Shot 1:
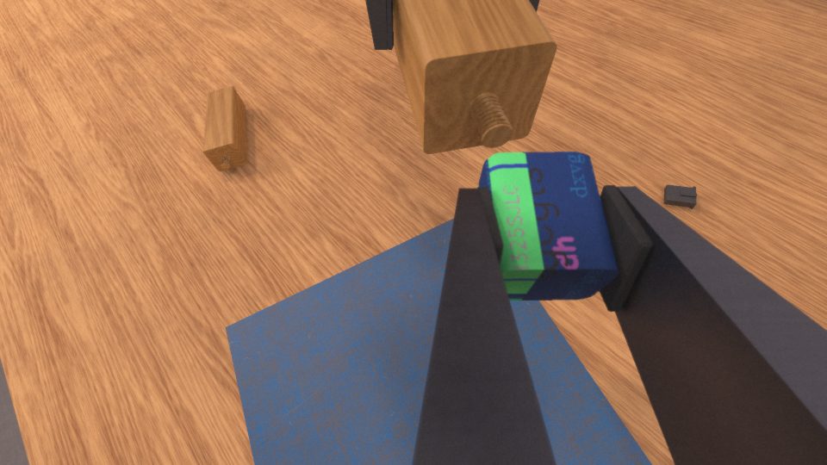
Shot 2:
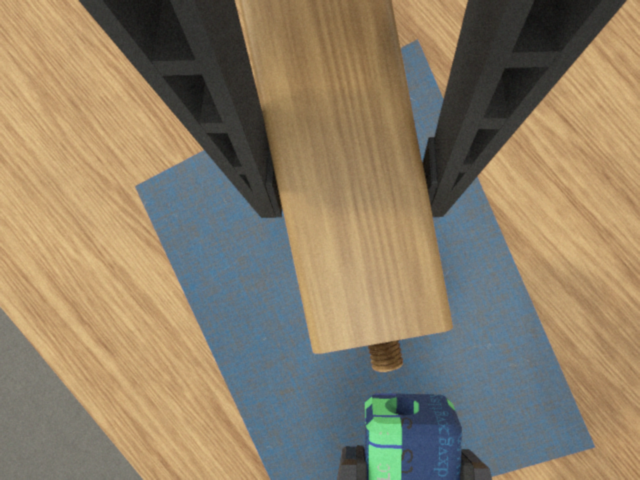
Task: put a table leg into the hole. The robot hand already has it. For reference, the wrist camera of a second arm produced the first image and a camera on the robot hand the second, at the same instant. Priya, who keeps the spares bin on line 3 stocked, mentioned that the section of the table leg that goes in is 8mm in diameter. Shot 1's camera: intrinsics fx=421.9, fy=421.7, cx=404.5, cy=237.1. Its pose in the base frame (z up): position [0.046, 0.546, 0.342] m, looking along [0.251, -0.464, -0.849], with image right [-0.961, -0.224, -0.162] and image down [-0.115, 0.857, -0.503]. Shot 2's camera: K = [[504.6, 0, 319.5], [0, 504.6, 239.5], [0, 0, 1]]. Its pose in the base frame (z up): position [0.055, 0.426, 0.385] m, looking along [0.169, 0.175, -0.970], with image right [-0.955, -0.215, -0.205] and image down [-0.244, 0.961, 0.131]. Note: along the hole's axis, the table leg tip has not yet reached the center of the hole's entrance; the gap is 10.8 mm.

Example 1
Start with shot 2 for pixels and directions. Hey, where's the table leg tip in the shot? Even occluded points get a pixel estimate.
(387, 365)

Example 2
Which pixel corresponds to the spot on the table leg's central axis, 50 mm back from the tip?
(347, 163)

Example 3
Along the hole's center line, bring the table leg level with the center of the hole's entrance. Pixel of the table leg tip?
(387, 405)

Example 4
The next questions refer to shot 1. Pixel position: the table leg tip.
(497, 137)

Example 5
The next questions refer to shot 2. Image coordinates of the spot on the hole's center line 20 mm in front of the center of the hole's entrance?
(403, 330)

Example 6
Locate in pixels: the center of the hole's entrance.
(402, 406)

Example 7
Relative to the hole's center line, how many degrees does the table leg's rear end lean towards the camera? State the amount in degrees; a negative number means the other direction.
-3

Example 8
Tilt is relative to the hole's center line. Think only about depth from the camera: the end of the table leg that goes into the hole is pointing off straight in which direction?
Toward the camera

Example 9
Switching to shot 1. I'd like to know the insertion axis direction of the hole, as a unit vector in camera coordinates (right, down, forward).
[0.00, 0.89, -0.45]

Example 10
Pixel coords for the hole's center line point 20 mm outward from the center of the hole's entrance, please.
(508, 107)

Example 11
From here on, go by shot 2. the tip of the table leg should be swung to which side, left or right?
left

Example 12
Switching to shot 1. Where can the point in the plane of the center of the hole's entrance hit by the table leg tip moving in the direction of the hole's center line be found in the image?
(502, 174)

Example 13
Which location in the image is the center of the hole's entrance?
(518, 174)

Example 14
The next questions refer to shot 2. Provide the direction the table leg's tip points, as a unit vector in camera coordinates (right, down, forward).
[0.20, 0.97, 0.12]
